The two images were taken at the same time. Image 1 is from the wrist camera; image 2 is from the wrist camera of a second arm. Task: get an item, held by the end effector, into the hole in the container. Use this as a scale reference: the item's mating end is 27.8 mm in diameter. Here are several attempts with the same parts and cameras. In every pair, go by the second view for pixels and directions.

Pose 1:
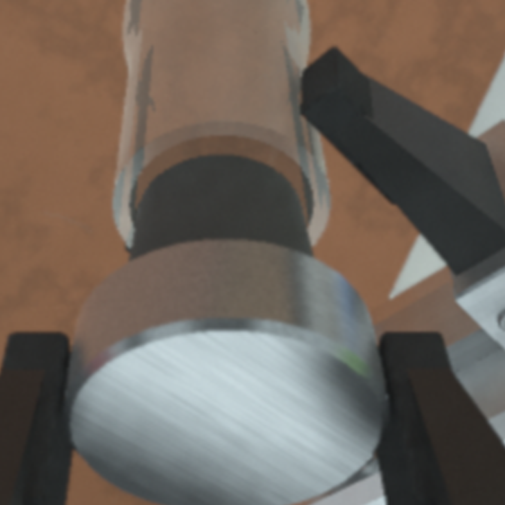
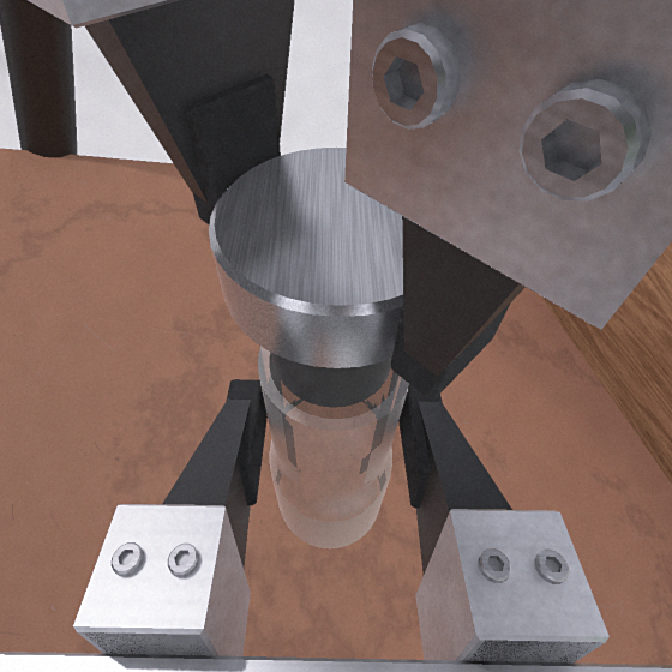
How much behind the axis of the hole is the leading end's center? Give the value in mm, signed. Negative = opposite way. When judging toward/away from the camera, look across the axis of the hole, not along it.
-0.1
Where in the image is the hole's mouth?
(334, 358)
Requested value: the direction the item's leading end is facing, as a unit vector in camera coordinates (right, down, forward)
[0.00, 0.64, 0.77]

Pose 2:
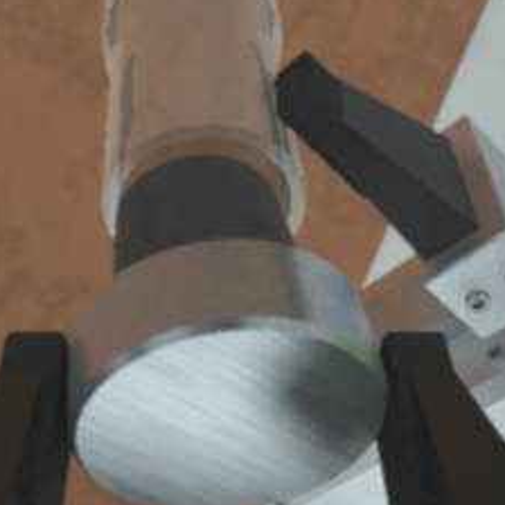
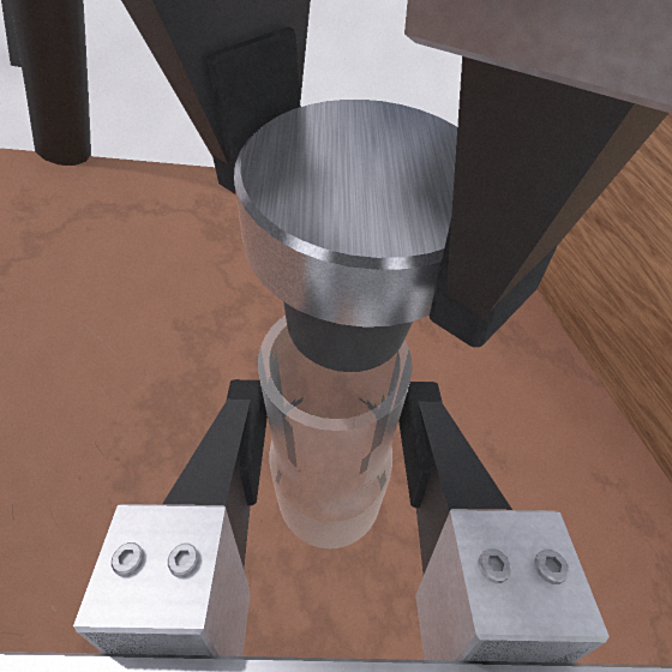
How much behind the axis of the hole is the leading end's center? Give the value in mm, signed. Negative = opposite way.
+4.5
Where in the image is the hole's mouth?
(334, 358)
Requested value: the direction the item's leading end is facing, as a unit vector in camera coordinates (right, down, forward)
[-0.04, 0.60, 0.80]
